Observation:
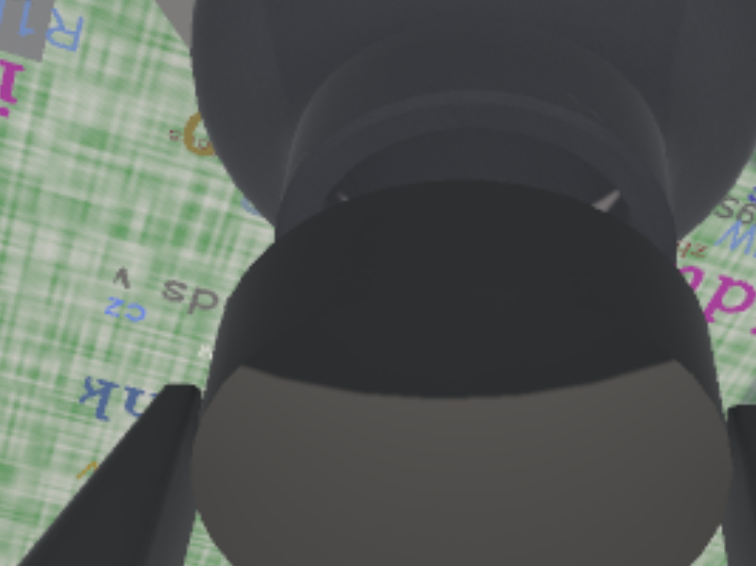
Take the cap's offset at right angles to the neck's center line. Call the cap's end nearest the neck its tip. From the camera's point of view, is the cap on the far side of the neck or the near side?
The near side
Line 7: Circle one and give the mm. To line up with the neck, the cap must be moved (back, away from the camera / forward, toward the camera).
Back, away from the camera, 2.1 mm
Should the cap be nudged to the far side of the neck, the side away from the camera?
Yes
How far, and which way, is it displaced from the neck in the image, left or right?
0.8 mm left
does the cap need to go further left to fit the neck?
no
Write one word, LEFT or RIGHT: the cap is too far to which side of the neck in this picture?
LEFT
